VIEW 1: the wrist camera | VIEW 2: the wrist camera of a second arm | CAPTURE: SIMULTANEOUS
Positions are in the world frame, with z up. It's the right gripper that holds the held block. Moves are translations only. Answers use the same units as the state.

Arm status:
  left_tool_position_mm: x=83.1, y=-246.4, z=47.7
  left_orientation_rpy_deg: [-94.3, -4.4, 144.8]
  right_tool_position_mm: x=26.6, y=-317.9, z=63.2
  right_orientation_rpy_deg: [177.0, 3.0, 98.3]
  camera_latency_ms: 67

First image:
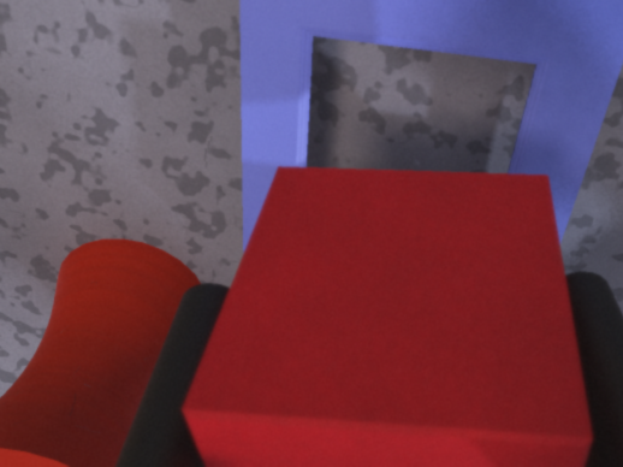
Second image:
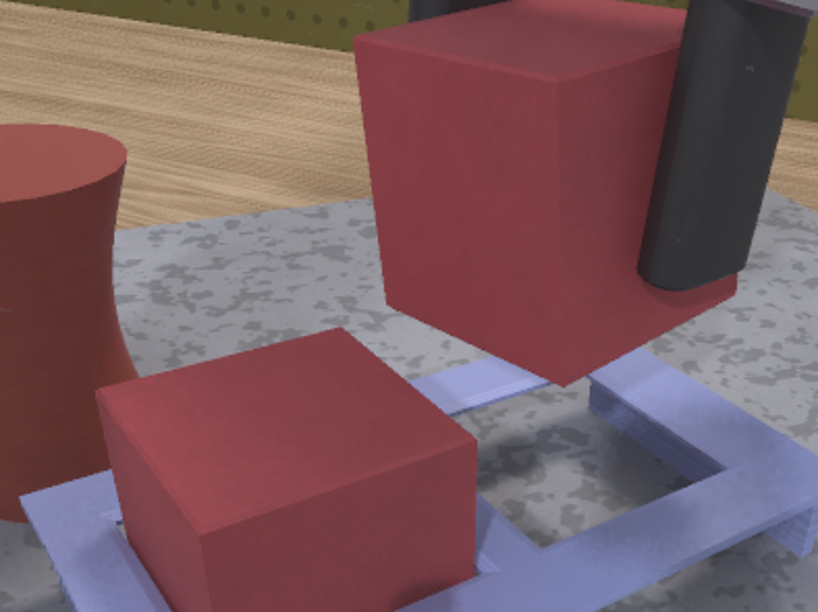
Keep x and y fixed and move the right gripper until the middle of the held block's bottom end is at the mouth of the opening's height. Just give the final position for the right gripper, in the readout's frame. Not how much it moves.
x=26.6, y=-317.9, z=33.4
